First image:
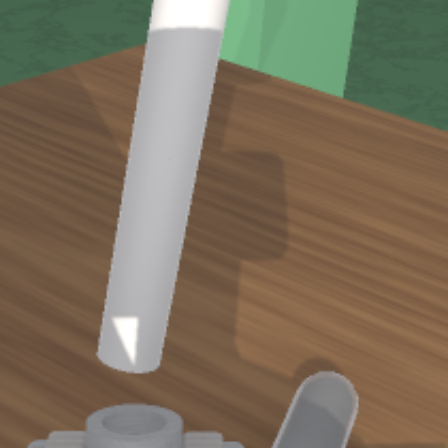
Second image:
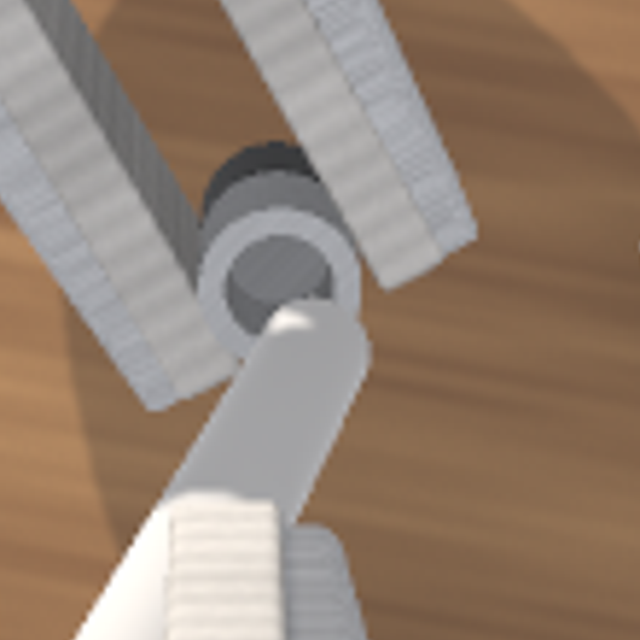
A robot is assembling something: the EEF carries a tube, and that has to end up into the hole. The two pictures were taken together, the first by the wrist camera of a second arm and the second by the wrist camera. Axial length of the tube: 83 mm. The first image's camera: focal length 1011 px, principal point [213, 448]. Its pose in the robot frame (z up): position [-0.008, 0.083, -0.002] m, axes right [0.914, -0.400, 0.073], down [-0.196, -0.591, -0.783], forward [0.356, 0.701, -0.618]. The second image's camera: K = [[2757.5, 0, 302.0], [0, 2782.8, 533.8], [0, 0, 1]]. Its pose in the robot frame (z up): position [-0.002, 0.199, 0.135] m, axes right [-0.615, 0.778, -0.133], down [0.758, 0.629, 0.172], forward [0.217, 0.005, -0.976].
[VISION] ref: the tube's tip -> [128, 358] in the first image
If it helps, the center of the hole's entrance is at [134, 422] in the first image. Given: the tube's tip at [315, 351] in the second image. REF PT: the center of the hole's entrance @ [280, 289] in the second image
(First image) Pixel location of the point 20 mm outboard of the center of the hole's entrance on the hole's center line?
[133, 279]

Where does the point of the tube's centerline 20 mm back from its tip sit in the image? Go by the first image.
[153, 218]

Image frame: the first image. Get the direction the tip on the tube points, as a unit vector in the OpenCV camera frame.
[-0.20, 0.86, 0.48]

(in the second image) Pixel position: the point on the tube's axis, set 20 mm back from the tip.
[269, 435]

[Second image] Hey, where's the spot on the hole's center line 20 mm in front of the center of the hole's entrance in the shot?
[284, 366]

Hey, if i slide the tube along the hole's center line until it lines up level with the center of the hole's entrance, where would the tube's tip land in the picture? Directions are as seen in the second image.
[312, 321]

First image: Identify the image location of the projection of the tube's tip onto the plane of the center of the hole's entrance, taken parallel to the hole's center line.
[128, 411]

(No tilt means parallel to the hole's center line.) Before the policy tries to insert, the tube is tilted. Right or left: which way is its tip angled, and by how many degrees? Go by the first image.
Left, 9 degrees

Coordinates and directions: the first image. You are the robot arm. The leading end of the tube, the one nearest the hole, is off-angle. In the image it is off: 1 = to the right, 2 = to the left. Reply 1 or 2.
2

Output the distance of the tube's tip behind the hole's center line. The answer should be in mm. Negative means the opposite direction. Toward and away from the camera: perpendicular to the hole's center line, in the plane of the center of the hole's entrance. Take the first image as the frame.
+4

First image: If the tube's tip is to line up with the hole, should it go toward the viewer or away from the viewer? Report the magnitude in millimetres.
4 mm toward

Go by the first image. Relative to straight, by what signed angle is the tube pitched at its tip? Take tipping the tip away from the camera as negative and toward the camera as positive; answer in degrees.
-6°

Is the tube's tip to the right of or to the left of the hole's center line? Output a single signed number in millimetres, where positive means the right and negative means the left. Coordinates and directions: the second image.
+2
